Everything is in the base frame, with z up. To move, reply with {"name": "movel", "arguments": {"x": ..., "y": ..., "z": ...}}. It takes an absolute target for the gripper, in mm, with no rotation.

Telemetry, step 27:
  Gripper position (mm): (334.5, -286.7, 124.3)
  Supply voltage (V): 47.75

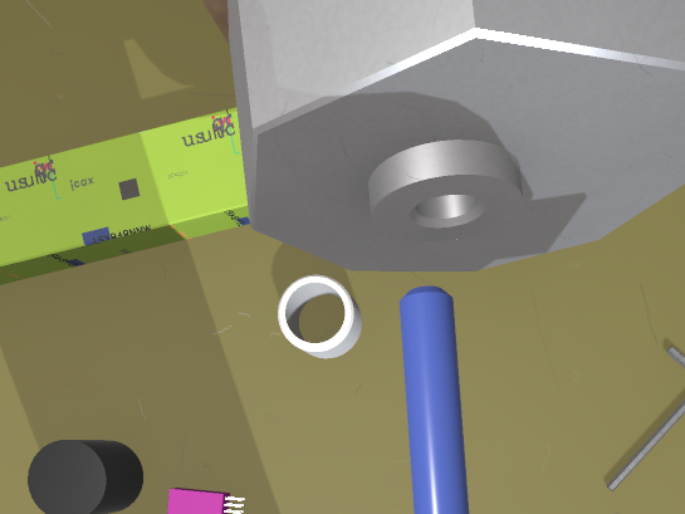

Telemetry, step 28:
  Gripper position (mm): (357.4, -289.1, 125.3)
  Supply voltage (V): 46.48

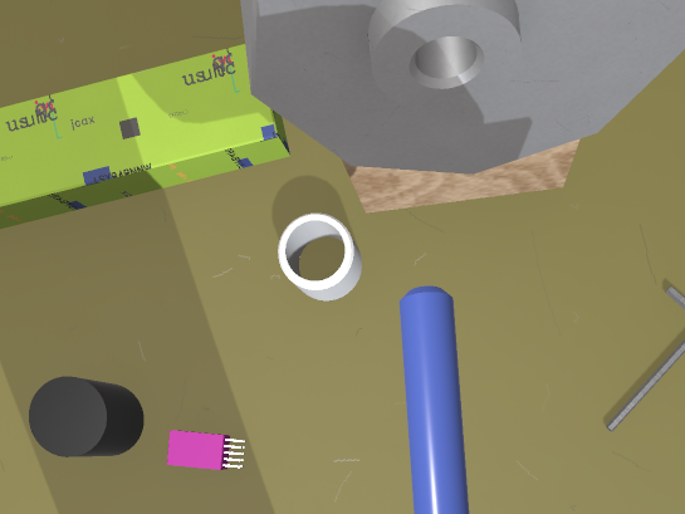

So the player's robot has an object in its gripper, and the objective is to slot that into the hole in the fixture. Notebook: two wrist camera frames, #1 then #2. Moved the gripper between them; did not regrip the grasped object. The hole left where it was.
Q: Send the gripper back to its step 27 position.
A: {"name": "movel", "arguments": {"x": 334.5, "y": -286.7, "z": 124.3}}
